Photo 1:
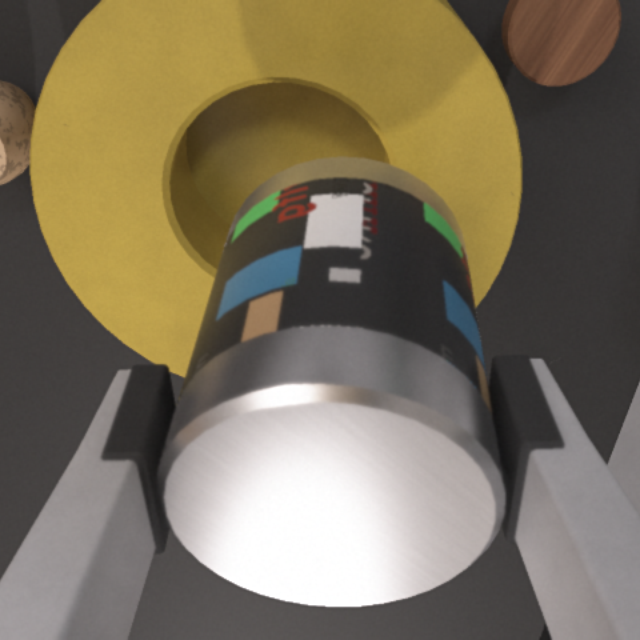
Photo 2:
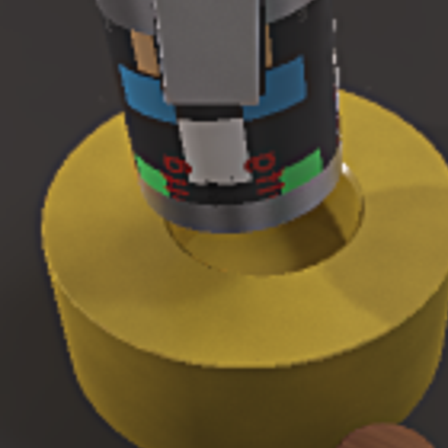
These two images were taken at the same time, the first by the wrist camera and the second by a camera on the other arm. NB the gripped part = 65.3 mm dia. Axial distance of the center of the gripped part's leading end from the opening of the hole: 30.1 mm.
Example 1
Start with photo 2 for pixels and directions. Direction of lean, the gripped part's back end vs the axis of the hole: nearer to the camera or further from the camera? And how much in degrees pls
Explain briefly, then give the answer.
If it were straight, the gripped part would be seen about 49° from end-on
It's seen about 54° from end-on
Its back end leans 54 - 49 = 5° further from the camera, so its leading end points nearer to the camera
So: further, 5°
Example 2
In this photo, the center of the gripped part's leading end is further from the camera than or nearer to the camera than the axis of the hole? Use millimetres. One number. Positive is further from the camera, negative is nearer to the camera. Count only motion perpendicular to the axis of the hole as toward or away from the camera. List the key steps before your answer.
Photo 2: leading end at (241, 171), hole at (263, 201)
Photo 1: leading end at (345, 262), hole at (282, 198)
Let g be the gap along the axis, d the offset away from photo 2's camera, and s the offset to the right in photo 2
s ≈ -7.0 mm
In photo 2 it looks 9.8 mm out along the axis: 0.73 g + 0.68 d + 0.01 s = 9.8
In photo 1 it looks 18.8 mm across the axis (right is positive): -0.98 d - 0.19 s = 18.8
Solving: g = 30.1 mm, d = -17.8 mm
So: -17.8
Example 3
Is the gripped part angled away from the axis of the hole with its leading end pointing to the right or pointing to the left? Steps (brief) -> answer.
Leading end at (241, 171)
20 mm back along its center line: (233, 120)
If it were straight, that would be at (239, 122)
The difference has a component of 5.4 px to the left
At about 3.24 px/mm, that's 5.4 / 3.24 = 1.7 mm
Its back end leans asin(1.7 / 20) = 5° that way, so its leading end points to the right
So: right
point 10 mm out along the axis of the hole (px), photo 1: (280, 212)
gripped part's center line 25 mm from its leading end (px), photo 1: (341, 319)
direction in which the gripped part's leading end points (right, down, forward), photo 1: [0.05, -0.63, 0.77]
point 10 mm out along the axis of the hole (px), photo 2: (262, 180)
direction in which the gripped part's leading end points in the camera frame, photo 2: [0.11, 0.78, 0.61]
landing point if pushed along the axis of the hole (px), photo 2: (244, 237)
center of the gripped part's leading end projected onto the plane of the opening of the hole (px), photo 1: (342, 214)
